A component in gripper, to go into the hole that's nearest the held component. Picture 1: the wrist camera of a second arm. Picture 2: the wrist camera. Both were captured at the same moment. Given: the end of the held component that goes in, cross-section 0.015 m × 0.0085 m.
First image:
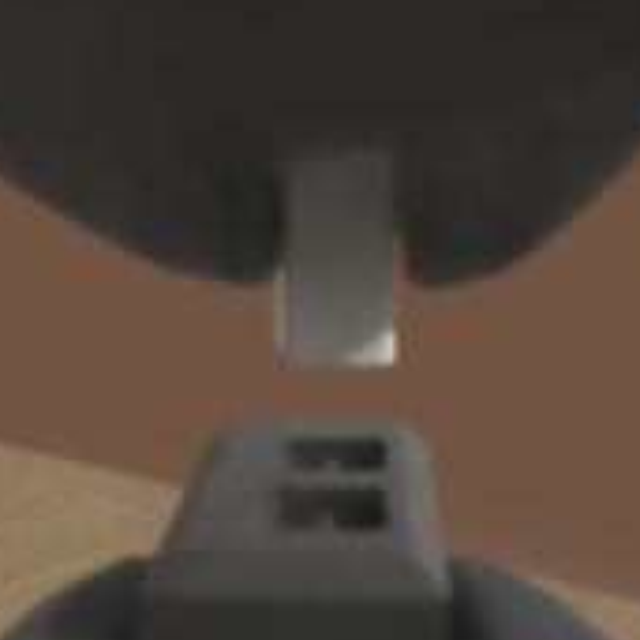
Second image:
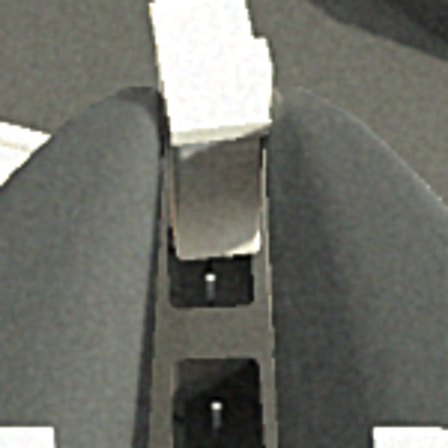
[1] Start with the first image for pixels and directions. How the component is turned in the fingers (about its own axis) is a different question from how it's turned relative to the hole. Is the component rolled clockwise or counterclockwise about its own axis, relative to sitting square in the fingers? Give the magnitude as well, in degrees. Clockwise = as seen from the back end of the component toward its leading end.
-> counterclockwise, 8°
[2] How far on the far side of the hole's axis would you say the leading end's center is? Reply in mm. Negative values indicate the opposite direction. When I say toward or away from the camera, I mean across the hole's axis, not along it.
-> 0.1
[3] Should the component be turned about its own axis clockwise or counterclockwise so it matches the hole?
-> clockwise
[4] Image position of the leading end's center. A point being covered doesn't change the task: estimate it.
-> (332, 353)
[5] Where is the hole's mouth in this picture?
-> (331, 453)
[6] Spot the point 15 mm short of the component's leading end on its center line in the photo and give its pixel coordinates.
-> (335, 166)
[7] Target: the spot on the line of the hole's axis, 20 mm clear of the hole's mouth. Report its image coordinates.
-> (334, 208)
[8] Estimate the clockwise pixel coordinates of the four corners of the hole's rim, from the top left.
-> (281, 436), (386, 438), (387, 471), (271, 470)
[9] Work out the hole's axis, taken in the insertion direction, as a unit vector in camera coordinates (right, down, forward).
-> [-0.01, 0.96, 0.27]
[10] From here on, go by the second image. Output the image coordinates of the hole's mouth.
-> (209, 247)
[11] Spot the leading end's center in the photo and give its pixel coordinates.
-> (208, 200)
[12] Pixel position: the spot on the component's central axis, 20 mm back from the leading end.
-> (208, 72)
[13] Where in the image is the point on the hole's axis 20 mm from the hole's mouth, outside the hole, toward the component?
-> (208, 129)
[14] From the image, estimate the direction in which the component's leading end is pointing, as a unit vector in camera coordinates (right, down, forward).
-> [0.00, 0.63, 0.77]
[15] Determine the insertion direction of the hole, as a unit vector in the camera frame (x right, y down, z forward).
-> [0.00, 0.63, 0.77]
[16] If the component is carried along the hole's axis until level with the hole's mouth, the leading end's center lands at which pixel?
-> (209, 246)
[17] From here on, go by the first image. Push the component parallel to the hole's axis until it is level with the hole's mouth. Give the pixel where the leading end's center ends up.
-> (331, 453)
